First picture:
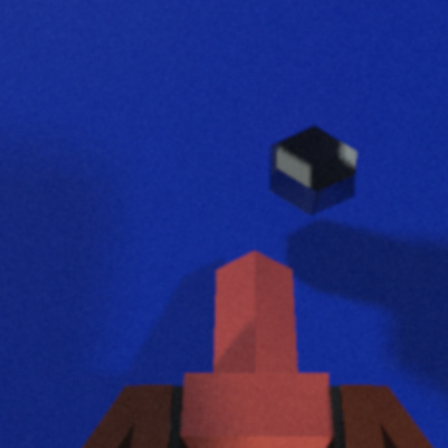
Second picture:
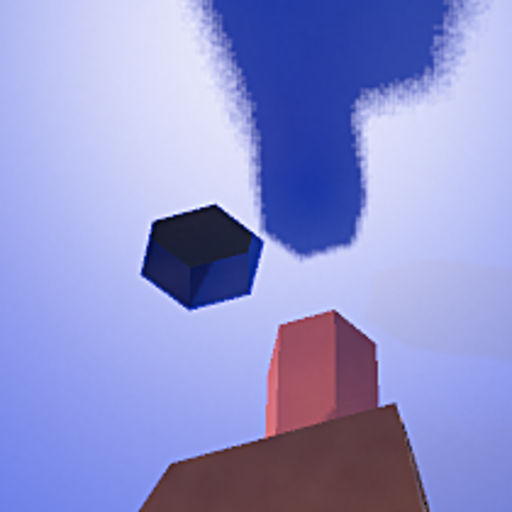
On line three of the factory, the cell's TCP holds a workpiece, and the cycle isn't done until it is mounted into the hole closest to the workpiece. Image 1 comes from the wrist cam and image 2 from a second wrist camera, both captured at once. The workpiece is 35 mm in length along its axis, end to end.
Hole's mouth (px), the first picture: (312, 171)
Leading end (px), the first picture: (254, 289)
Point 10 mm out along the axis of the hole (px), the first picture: (301, 216)
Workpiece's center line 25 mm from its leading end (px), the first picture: (256, 434)
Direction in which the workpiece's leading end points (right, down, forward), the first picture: [0.00, -0.55, 0.84]
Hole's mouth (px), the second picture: (202, 258)
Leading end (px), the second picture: (321, 358)
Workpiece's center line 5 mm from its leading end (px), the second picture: (321, 393)
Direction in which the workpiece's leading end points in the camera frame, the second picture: [0.00, -0.55, 0.84]
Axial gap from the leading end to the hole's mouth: 10.6 mm
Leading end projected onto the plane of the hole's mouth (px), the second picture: (316, 276)
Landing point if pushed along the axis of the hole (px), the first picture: (268, 239)

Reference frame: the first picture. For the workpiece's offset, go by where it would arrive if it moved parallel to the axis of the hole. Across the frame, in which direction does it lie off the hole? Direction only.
left

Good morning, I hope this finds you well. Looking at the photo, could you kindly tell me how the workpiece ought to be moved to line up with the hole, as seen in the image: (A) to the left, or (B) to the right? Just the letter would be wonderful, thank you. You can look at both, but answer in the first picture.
B

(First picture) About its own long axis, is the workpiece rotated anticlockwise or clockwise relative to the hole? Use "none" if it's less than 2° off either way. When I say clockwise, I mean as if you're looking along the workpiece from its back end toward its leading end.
none

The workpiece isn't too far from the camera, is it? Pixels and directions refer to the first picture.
Yes, it is.

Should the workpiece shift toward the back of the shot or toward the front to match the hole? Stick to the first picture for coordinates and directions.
Toward the front

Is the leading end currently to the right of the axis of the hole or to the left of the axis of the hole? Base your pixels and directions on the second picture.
Right
